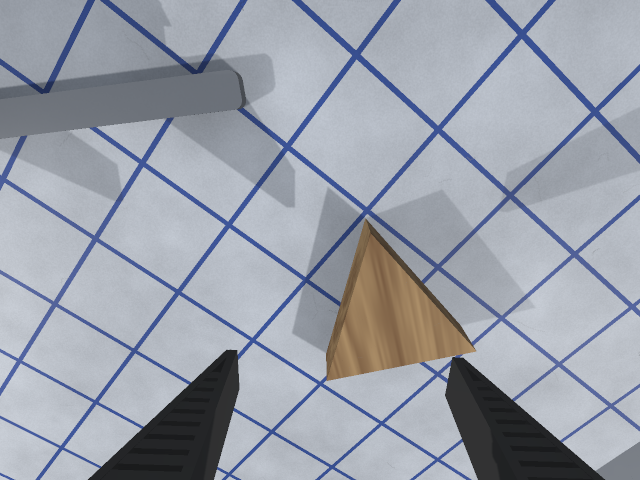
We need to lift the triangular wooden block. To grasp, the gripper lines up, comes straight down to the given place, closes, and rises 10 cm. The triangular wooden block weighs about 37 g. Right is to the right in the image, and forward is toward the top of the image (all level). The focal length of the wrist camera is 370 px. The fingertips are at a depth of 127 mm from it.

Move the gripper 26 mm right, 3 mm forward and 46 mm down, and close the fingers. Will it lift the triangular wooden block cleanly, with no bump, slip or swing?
No
